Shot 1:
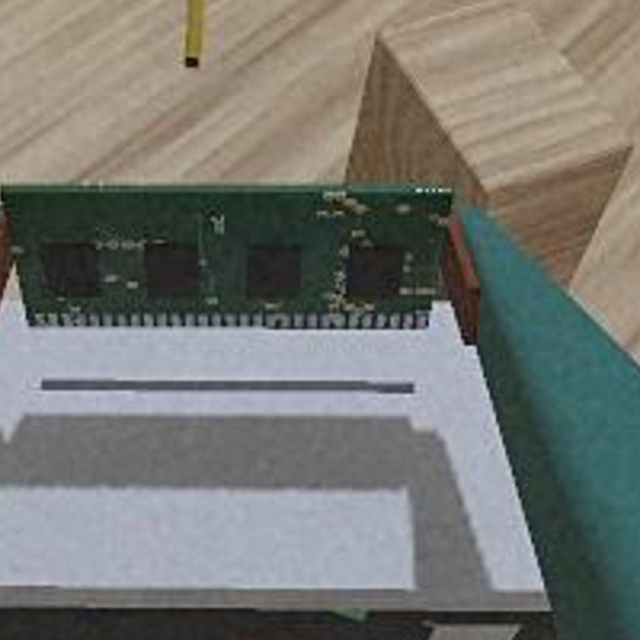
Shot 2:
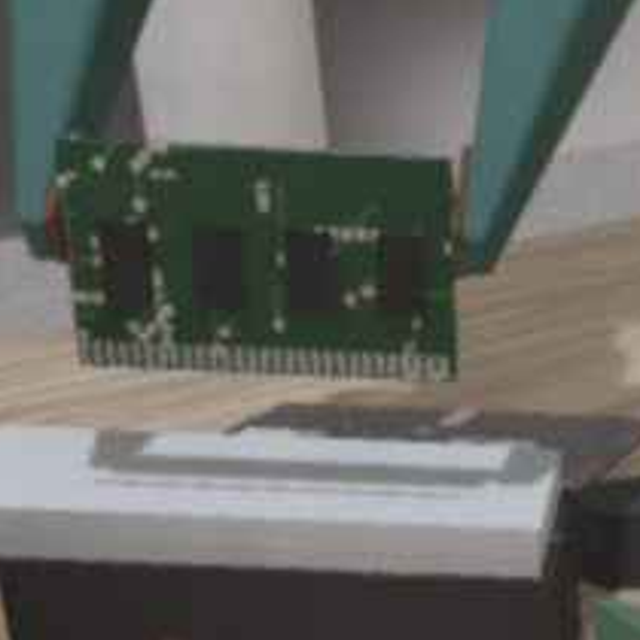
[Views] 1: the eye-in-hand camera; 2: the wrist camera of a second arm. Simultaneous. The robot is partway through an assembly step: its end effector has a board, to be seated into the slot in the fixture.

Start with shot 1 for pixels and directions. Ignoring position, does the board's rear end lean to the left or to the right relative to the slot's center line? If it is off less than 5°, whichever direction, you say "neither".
neither
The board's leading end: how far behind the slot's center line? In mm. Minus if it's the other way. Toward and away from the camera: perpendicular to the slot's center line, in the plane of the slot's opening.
0
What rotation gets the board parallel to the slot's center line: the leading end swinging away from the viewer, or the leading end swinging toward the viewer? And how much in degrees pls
0°
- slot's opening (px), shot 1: (227, 386)
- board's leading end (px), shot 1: (227, 324)
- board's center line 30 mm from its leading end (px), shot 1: (226, 205)
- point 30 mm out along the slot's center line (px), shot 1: (226, 283)
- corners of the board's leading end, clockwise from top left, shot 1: (35, 318), (419, 320), (420, 330), (34, 328)
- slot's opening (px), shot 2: (278, 489)
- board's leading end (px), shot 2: (269, 373)
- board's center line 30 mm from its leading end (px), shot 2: (255, 173)
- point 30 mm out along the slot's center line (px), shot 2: (265, 300)
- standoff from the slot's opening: 19 mm
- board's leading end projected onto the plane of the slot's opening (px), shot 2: (277, 488)
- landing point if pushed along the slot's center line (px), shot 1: (227, 386)
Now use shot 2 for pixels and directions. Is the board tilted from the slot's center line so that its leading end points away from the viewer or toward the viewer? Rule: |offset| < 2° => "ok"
ok
